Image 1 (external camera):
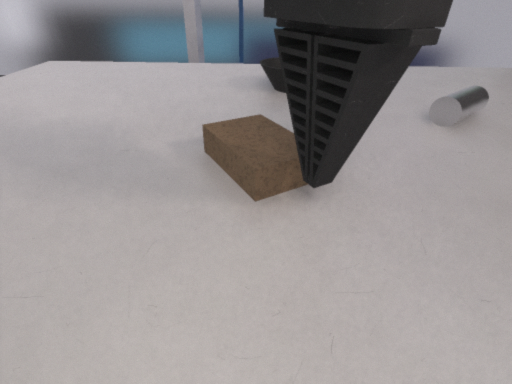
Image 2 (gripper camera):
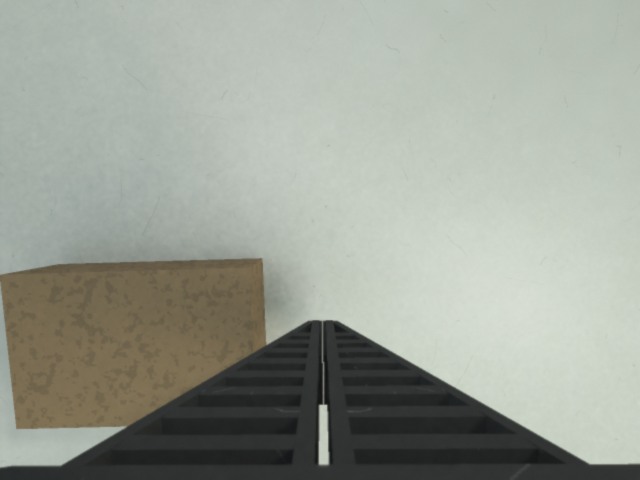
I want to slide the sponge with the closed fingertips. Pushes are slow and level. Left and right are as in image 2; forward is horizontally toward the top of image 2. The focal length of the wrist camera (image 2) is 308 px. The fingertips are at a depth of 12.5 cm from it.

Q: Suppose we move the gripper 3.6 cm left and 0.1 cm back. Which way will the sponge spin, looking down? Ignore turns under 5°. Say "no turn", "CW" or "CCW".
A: no turn

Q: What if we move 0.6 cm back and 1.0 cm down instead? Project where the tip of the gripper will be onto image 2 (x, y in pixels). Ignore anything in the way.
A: (322, 343)

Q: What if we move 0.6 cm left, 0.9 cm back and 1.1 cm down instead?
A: (309, 348)

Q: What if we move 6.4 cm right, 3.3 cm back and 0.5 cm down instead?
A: (471, 408)

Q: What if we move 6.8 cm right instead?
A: (491, 339)

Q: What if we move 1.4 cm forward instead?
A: (322, 305)
